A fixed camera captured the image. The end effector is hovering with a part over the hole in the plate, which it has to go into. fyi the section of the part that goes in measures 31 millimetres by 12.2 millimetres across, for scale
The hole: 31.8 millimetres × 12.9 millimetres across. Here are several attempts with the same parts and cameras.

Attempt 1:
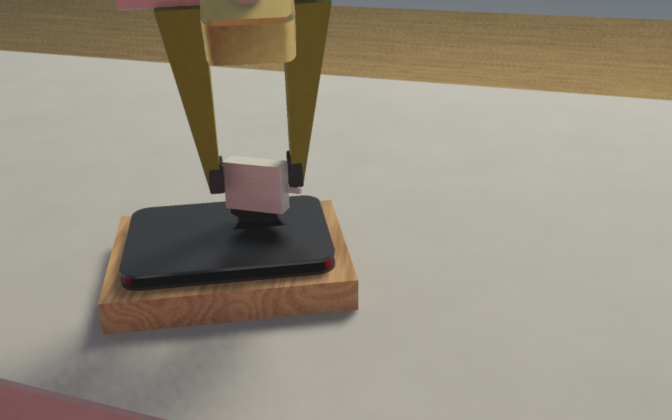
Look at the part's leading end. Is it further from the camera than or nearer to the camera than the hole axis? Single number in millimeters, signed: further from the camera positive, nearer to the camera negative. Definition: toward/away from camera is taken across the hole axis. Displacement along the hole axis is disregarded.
-2
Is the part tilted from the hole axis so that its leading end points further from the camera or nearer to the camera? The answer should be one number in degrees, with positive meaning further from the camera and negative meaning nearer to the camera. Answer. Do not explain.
-3
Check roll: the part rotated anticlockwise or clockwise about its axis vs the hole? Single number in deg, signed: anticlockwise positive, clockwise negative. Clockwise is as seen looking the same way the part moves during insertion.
-26
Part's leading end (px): x=258, y=218
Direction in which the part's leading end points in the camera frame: [0.01, 0.93, 0.37]

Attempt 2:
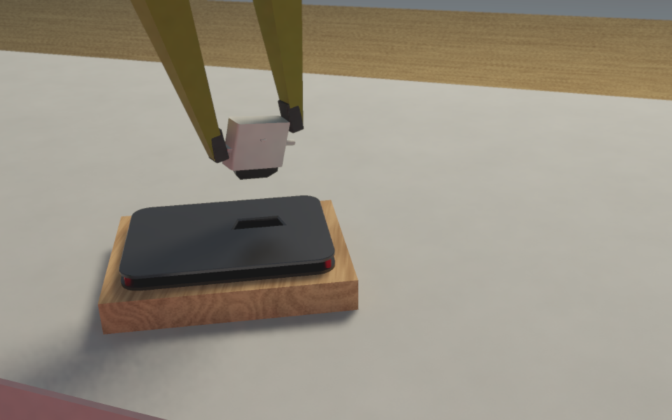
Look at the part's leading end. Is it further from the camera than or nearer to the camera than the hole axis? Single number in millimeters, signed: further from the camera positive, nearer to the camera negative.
+14
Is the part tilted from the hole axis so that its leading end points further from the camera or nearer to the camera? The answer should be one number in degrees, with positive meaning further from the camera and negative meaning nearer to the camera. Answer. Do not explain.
0
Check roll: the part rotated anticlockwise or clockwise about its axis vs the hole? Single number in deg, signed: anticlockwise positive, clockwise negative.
+29
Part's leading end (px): x=250, y=176
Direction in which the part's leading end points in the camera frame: [-0.19, 0.90, 0.38]

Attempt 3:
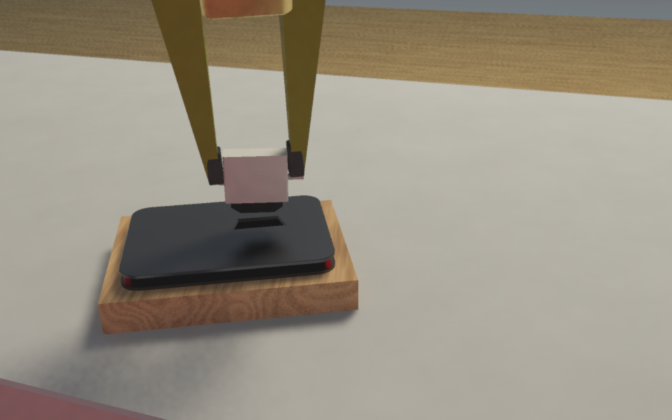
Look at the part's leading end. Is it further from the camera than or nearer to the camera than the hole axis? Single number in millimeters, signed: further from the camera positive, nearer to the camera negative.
-6
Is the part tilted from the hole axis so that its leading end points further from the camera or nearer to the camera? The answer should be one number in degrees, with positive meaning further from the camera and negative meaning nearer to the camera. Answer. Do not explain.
0
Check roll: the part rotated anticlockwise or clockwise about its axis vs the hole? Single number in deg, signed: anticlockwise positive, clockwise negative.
-4
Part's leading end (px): x=257, y=209
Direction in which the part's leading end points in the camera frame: [0.00, 0.91, 0.42]

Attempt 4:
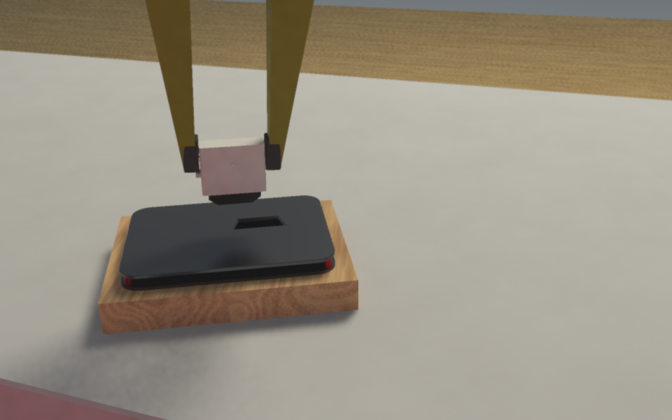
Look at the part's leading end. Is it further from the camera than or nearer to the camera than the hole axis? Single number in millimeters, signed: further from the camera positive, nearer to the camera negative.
-8
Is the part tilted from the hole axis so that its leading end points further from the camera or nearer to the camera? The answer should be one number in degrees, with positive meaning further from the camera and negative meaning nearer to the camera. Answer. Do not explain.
0
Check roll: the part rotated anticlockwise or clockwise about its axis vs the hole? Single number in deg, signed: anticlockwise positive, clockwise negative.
+3
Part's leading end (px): x=234, y=201
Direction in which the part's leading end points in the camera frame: [0.00, 0.91, 0.42]

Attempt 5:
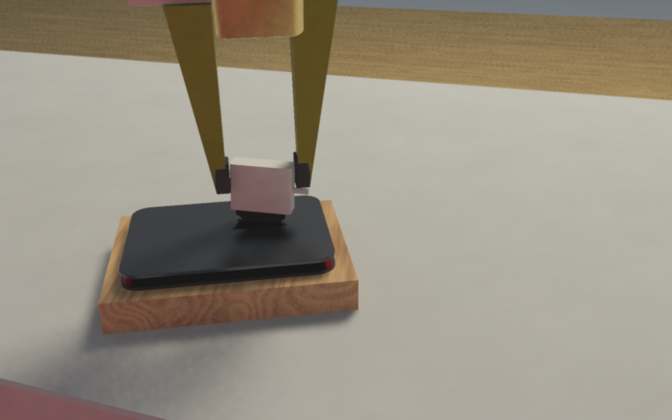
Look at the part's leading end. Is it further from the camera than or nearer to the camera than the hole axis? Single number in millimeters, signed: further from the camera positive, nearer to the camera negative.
0
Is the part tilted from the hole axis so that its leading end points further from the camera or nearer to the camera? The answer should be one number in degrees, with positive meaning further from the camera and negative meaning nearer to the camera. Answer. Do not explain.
-1
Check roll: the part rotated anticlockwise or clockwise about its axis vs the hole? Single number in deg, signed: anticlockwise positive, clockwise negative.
-16
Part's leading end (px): x=262, y=219
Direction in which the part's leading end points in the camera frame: [-0.04, 0.91, 0.40]

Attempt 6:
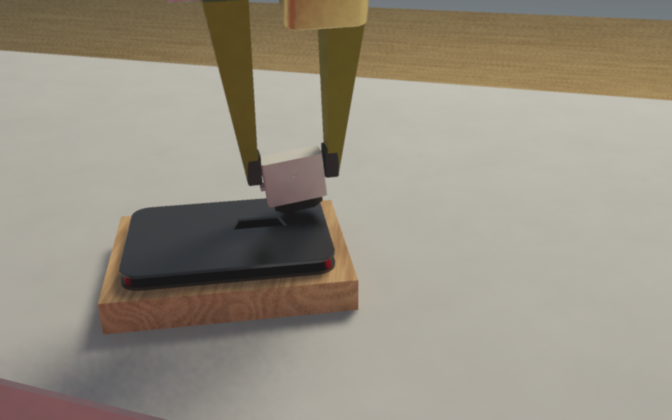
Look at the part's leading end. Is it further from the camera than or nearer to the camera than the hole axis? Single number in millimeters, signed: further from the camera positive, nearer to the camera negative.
+14
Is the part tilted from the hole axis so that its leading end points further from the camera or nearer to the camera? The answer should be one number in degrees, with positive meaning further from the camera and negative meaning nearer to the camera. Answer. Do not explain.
+5
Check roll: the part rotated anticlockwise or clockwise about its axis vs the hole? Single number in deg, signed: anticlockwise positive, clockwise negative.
+5
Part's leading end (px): x=298, y=207
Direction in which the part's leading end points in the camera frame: [0.11, 0.86, 0.51]
